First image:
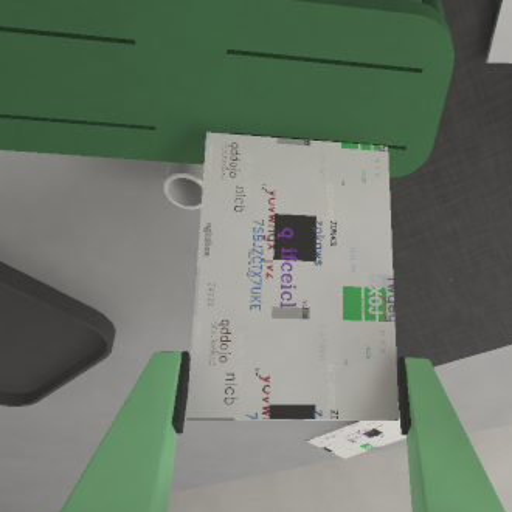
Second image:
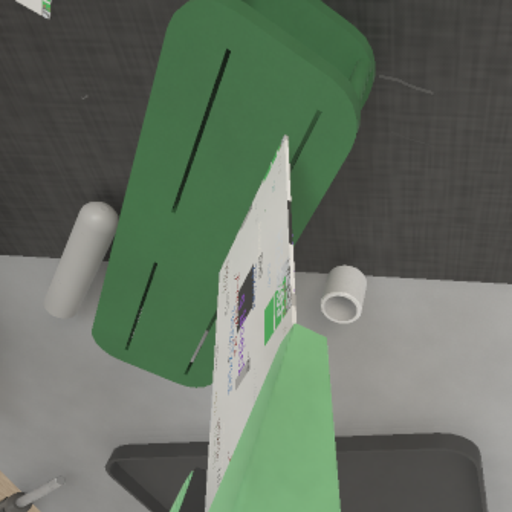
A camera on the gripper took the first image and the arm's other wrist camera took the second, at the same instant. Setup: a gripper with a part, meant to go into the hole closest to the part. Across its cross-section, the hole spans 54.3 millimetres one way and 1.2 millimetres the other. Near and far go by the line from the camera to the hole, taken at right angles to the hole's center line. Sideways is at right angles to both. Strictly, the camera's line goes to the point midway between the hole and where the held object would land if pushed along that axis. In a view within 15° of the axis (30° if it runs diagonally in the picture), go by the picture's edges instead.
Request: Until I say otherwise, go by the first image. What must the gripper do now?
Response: Swing the part's rear end 15.5 deg toward the viewer, pivoting on its tip. Move the part 7.0 mm to the right and 4.8 mm away from the viewer. Then guide it straight in.

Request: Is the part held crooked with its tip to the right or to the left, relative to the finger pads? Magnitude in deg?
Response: left, 0.3 deg
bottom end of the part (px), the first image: (299, 139)
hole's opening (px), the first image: (322, 141)
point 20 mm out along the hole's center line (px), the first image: (322, 183)
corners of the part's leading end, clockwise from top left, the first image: (211, 132), (383, 145), (383, 147), (211, 134)
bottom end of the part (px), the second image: (249, 211)
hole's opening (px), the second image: (279, 189)
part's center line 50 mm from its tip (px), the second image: (247, 349)
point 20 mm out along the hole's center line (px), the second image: (261, 227)
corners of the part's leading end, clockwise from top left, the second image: (282, 138), (285, 140), (223, 269), (220, 269)
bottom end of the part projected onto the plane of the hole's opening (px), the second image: (256, 199)
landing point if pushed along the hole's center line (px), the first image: (299, 126)
